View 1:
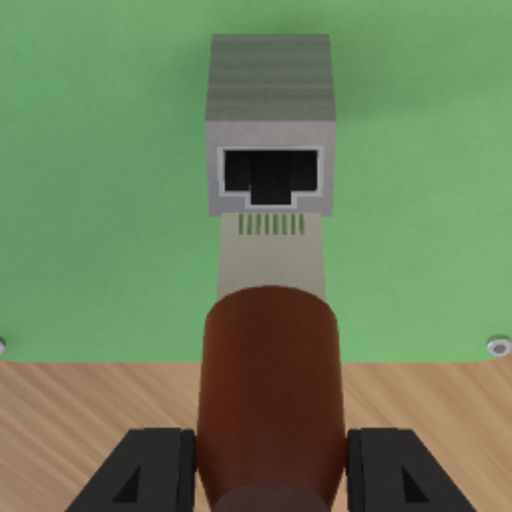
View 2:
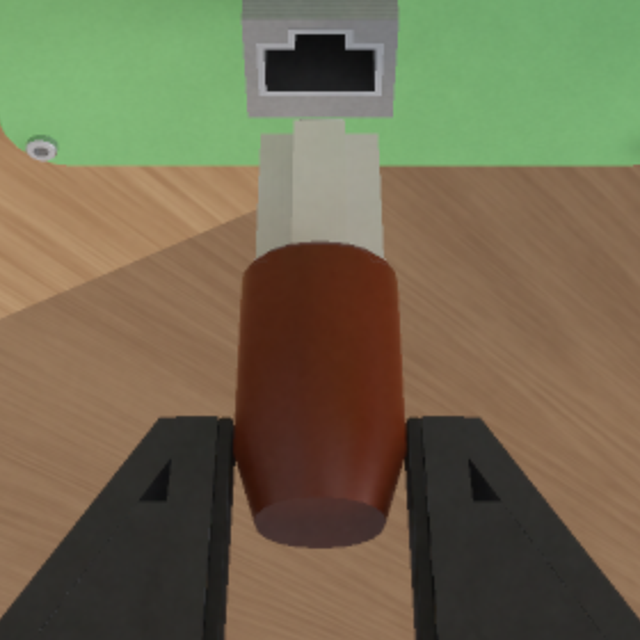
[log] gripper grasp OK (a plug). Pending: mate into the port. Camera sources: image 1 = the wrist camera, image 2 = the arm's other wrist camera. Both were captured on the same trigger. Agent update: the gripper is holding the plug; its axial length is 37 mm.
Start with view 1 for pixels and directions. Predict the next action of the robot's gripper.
It's lined up and straight, so slide it straight in.
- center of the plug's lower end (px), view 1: (271, 232)
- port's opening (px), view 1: (270, 171)
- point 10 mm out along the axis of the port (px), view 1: (270, 224)
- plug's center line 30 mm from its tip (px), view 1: (270, 447)
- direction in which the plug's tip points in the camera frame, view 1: [0.00, -0.57, 0.82]
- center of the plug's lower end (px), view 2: (319, 152)
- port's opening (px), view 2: (320, 70)
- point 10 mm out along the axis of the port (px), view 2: (320, 143)
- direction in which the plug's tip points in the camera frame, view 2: [0.00, -0.72, 0.70]
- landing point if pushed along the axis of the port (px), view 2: (319, 70)
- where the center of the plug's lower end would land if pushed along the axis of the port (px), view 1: (271, 171)
